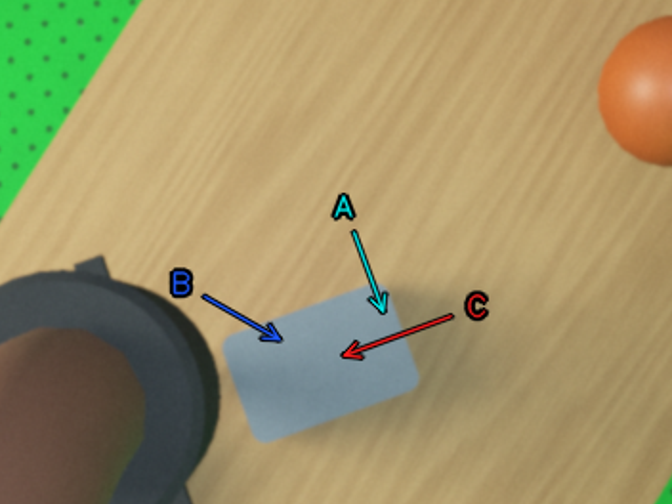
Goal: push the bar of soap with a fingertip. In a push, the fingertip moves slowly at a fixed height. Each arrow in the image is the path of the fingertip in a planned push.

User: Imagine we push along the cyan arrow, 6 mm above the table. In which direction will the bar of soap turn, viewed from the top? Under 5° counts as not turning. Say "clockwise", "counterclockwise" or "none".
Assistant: clockwise
